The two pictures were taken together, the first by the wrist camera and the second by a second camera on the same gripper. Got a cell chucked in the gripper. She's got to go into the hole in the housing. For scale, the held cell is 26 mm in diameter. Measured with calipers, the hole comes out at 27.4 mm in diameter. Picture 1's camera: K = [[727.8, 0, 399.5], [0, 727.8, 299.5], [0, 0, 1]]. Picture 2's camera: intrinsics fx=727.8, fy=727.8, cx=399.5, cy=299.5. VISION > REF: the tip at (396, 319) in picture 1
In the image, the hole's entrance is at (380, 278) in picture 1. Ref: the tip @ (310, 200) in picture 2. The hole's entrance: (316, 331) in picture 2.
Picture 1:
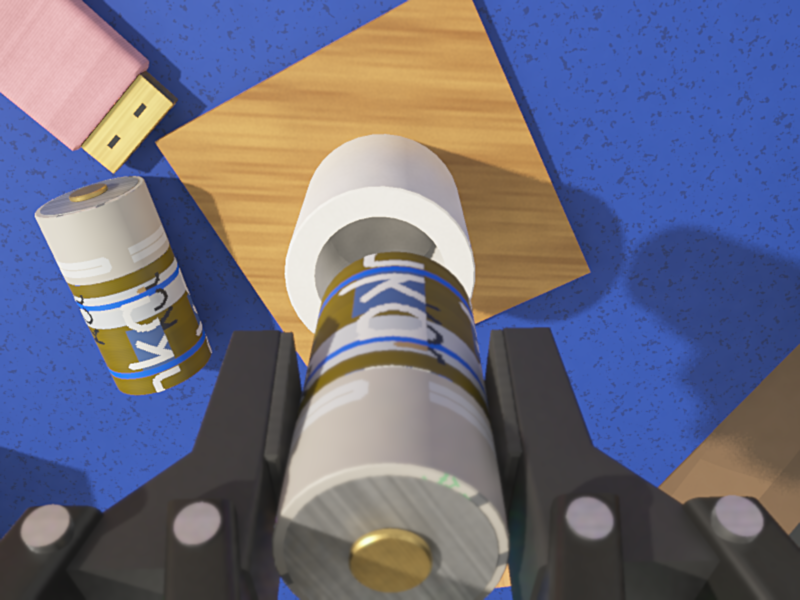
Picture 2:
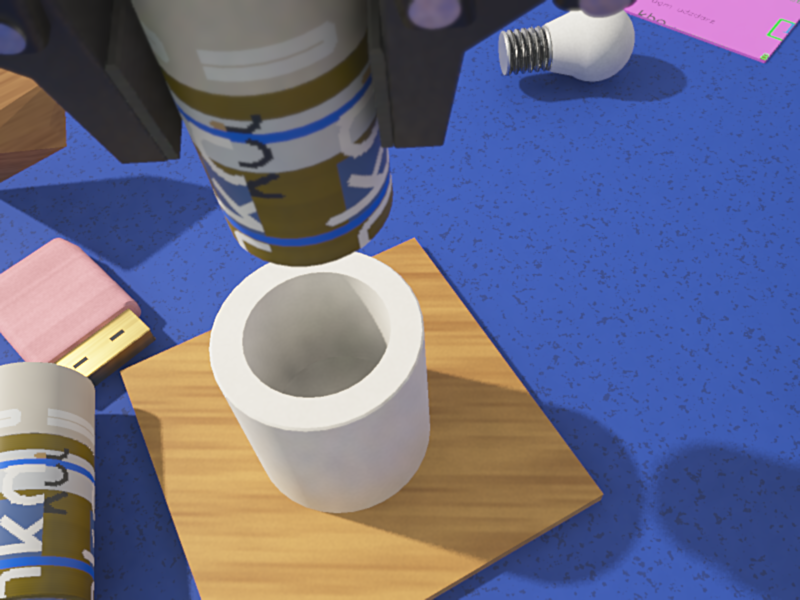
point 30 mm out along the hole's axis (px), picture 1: (377, 354)
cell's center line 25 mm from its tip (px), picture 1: (393, 412)
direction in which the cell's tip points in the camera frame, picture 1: [0.01, -0.49, 0.87]
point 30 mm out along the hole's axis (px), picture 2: (285, 222)
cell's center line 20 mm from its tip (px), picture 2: (283, 101)
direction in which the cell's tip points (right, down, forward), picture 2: [0.07, 0.54, 0.84]
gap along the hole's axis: 28 mm
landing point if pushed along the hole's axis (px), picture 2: (334, 304)
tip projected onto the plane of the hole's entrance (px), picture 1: (395, 253)

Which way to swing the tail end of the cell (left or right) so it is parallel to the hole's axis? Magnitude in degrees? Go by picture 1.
1° right

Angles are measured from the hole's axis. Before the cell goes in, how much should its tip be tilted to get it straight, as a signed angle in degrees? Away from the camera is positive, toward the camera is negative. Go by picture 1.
+2°

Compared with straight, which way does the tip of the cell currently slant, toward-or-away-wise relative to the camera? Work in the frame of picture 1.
Toward the camera

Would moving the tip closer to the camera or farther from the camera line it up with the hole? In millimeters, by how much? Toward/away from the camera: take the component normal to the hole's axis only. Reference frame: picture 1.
6 mm farther

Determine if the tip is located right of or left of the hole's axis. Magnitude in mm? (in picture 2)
4 mm right

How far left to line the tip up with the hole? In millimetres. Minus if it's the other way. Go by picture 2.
4

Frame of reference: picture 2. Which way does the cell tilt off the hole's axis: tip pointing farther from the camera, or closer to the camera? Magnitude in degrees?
2° farther

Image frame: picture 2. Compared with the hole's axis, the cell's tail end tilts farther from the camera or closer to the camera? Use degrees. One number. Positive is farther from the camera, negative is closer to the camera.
-2
